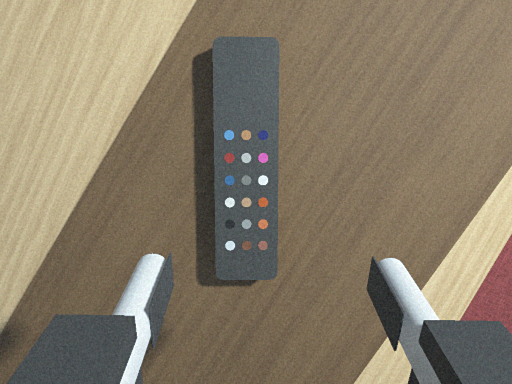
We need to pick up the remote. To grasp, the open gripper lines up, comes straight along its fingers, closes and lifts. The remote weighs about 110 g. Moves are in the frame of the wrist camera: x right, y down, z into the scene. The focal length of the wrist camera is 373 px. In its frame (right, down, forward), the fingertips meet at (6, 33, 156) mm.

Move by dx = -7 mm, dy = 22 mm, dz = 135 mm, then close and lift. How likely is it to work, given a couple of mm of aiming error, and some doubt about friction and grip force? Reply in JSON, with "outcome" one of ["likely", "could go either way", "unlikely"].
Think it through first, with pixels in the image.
Open fingertips: (202, 262) and (308, 264)
Their height above the table: 4 mm
Way in: clear.
The fingers overlap it by 16 mm from their tips.
Width at the pads: 45 mm
Once gripped, the pads press on it head-on.
Weight: about 110 g
Center of mass: (246, 162)
The pads can hold that.
Answer: {"outcome": "likely"}

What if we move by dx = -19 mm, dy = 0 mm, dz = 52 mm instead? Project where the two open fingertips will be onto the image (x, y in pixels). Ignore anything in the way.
(159, 250) and (307, 252)

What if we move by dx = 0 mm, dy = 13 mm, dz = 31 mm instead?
(186, 283) and (350, 286)
